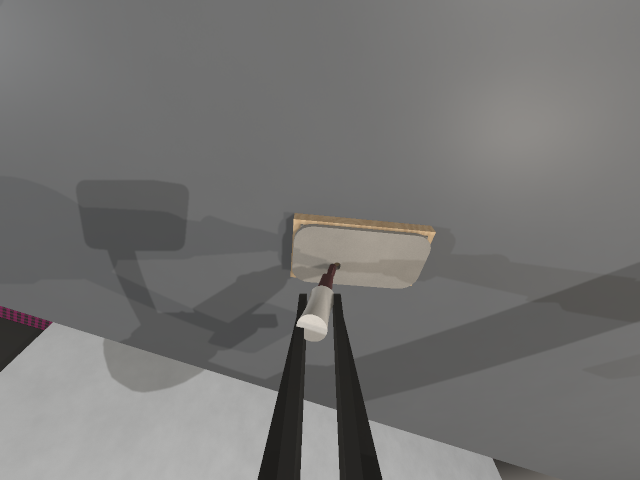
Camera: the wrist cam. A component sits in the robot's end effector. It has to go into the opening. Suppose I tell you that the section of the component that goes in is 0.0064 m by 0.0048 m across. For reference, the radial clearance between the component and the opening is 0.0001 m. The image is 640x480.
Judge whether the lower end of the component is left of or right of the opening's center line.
left

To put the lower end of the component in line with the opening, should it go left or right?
right

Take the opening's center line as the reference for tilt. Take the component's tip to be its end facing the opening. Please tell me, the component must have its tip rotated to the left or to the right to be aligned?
To the left.

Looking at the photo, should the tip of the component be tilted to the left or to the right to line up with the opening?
To the left.

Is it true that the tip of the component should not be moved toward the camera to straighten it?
No

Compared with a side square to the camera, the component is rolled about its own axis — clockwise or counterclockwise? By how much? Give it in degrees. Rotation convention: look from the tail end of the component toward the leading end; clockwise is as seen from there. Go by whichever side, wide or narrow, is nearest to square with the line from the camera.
Hard to tell from this view: somewhere between 4 deg clockwise and 29 deg counterclockwise. A closer look or another angle would help.

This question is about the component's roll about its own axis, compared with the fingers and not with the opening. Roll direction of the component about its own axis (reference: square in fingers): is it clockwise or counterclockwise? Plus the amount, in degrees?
Unclear from this view: somewhere between 27 deg clockwise and 5 deg counterclockwise. I'd look again from closer, or from another side.

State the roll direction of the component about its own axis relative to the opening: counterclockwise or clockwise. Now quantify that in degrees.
Unclear from this view: probably between 4 deg clockwise and 28 deg counterclockwise. A closer look or another angle would help.
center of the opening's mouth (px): (336, 266)
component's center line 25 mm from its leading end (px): (326, 285)
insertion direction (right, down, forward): [-0.01, -0.57, 0.82]
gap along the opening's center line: 1.1 mm
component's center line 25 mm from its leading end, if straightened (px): (334, 296)
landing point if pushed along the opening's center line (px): (332, 266)
